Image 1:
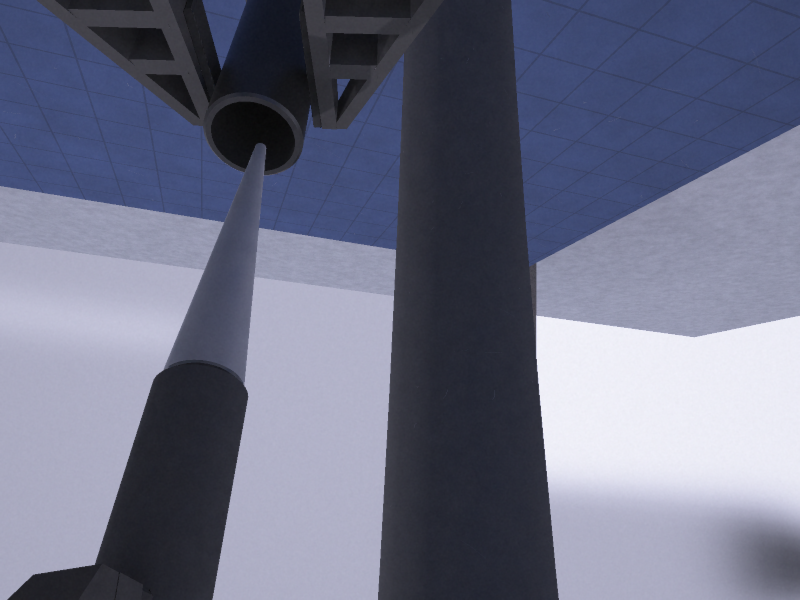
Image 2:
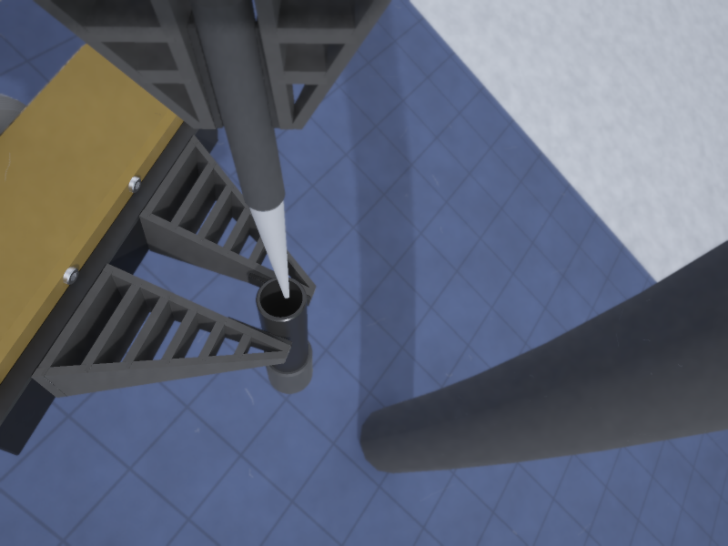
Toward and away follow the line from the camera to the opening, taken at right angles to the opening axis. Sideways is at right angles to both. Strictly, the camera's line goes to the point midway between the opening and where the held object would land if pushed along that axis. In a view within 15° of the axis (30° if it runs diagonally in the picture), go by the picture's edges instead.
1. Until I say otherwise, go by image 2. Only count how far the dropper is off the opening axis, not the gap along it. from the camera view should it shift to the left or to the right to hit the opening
to the left

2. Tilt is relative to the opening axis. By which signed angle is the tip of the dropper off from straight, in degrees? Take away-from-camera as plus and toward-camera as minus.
-4°

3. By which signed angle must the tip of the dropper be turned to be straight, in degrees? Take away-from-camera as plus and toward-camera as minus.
+4°

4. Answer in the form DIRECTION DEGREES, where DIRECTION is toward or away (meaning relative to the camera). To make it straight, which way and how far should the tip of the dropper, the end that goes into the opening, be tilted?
away 4

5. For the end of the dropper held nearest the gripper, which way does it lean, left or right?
left

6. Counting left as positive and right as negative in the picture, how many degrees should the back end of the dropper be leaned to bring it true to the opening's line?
-3°

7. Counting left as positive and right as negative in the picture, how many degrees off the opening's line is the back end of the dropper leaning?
3°
